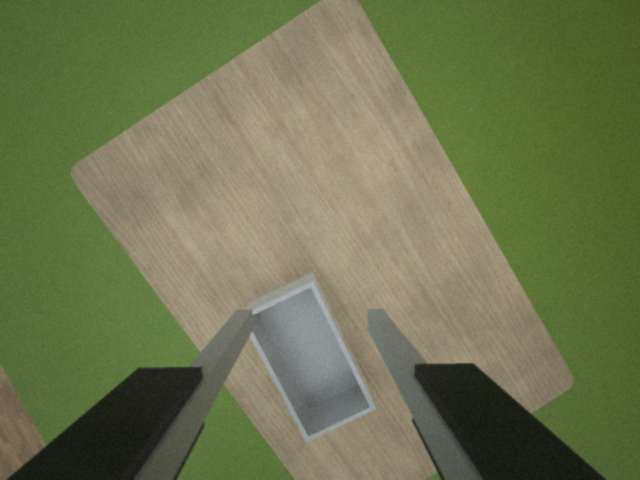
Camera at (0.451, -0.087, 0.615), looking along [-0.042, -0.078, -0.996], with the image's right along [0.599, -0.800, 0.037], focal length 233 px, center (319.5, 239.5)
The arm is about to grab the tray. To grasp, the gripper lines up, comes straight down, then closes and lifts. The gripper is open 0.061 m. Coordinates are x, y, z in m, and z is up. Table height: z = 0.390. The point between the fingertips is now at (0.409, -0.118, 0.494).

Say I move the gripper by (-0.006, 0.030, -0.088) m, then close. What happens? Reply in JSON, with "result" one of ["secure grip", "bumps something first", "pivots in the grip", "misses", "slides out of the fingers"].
{"result": "misses"}

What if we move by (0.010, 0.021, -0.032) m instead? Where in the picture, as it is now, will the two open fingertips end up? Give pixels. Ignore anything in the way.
(247, 268) and (339, 268)

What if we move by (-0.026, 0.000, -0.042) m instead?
(245, 323) and (331, 323)

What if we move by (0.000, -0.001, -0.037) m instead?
(267, 298) and (355, 297)

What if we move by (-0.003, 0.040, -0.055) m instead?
(225, 261) and (306, 261)
